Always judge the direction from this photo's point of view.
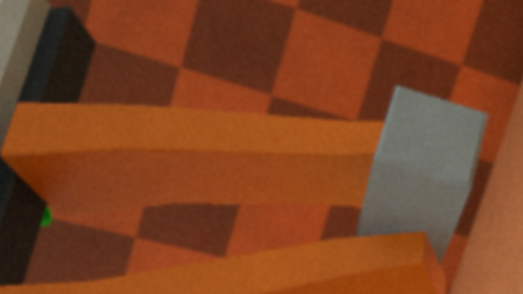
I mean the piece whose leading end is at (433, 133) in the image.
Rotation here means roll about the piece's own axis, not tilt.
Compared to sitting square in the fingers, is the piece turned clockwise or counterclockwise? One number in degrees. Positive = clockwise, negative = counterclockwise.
9
